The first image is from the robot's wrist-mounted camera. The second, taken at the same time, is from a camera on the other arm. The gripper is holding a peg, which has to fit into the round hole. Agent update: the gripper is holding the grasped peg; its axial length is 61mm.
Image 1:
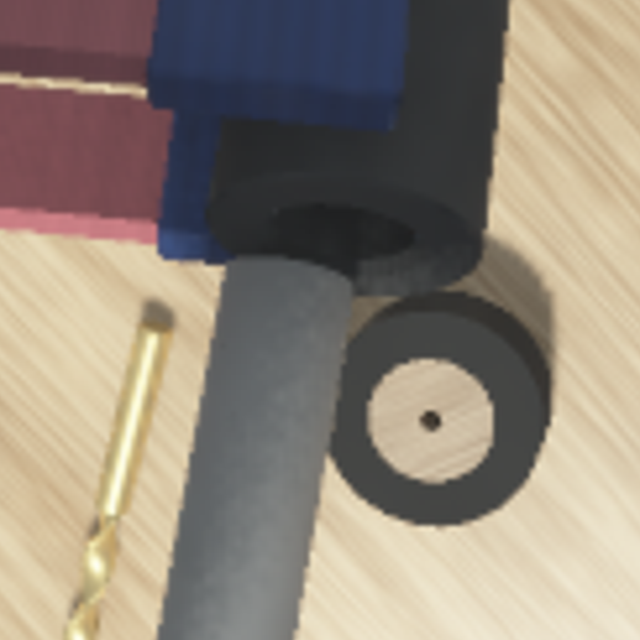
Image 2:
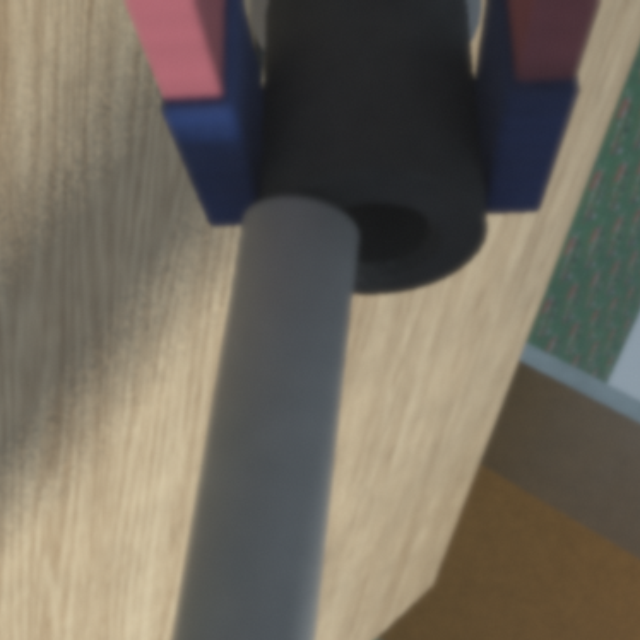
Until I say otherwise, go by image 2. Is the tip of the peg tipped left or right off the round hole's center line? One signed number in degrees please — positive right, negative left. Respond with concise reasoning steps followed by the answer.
Tip at (300, 232)
30 mm back along its center line: (254, 565)
If it were straight, that would be at (299, 567)
The difference has a component of 45.4 px left
At about 13.09 px/mm, that's 45.4 / 13.09 = 3.5 mm
Its tail end leans asin(3.5 / 30) = 7° that way, so its tip points right
Final answer: 7
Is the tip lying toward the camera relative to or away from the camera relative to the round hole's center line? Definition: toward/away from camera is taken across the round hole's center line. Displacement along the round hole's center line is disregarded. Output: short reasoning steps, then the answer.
Image 2: tip at (300, 232), round hole at (374, 242)
Image 1: tip at (289, 278), round hole at (343, 241)
Let g be the gap along the axis, d the offset away from image 2's camera, and s the offset to the right in image 2
s ≈ -6.7 mm
In image 2 it looks -1.2 mm out along the axis: 0.85 g + 0.53 d + 0.03 s = -1.2
In image 1 it looks -3.8 mm across the axis (right is positive): 1.0 d + 0.06 s = -3.8
Solving: g = 0.9 mm, d = -3.4 mm
Final answer: toward
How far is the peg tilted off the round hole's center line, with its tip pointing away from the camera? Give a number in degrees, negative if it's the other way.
0
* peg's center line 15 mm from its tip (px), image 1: (257, 461)
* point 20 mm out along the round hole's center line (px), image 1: (304, 491)
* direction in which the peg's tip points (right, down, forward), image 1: [0.18, -0.96, 0.22]
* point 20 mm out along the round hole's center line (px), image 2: (381, 444)
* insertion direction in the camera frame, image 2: [-0.02, -0.94, 0.35]
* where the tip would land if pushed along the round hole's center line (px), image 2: (300, 223)
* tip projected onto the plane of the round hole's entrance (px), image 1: (291, 268)
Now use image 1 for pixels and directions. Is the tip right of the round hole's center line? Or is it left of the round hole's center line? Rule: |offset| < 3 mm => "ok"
left
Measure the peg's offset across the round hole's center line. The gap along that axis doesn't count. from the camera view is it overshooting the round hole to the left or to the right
to the left
